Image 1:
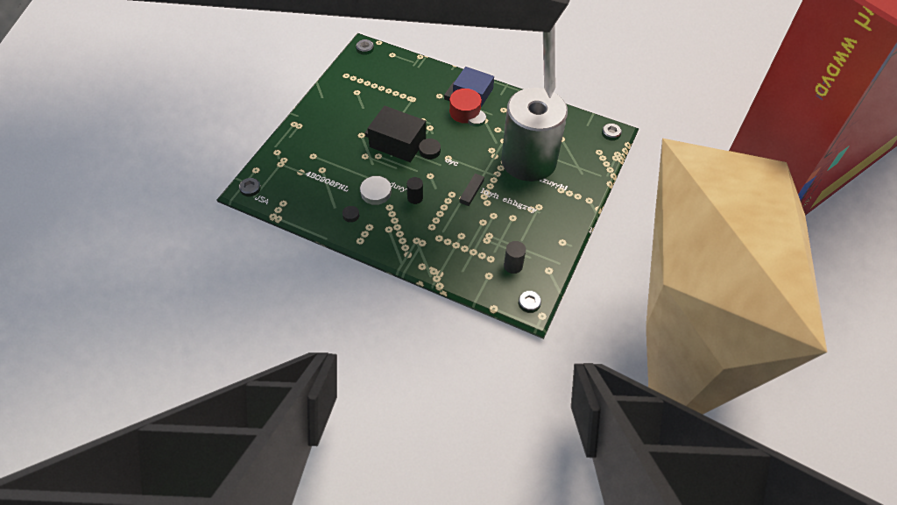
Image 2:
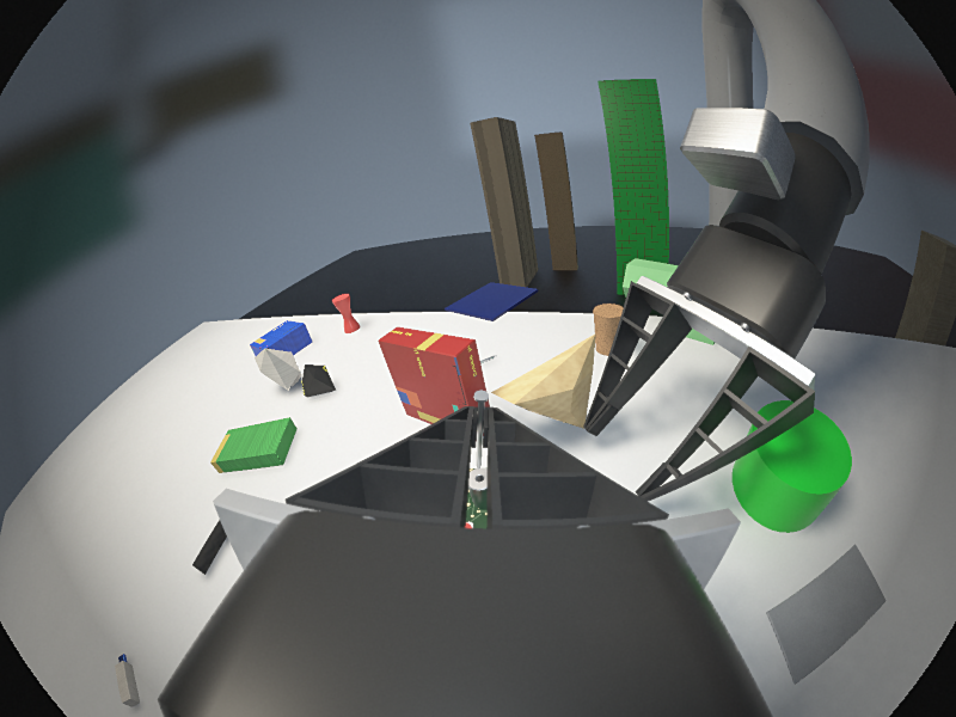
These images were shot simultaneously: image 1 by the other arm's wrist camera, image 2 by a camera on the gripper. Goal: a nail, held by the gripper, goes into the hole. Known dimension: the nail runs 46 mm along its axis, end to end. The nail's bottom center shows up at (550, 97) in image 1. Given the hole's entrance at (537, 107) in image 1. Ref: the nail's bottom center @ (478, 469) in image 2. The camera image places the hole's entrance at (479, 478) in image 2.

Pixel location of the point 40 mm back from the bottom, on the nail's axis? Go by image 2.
(481, 407)
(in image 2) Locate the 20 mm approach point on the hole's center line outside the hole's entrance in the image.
(471, 448)
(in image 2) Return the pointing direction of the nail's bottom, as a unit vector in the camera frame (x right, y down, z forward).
[-0.02, 0.79, 0.61]
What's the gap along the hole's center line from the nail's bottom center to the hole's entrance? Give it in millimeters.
3.7 mm
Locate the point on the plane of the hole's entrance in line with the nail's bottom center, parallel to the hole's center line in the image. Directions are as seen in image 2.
(480, 474)
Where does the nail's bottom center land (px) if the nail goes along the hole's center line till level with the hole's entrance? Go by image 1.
(547, 110)
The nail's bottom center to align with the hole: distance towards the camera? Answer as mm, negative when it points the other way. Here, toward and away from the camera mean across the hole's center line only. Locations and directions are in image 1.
-0.4
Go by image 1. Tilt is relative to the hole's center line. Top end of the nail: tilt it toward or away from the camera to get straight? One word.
away
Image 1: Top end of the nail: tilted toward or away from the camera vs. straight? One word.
toward
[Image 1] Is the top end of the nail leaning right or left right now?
Left
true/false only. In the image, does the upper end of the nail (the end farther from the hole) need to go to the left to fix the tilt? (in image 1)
false
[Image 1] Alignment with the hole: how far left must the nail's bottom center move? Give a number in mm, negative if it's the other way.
2.2
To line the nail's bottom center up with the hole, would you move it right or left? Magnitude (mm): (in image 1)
Left, 2.2 mm
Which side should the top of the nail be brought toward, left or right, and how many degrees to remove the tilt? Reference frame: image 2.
Left, 10°
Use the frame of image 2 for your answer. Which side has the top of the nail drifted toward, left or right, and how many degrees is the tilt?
Right, 10°
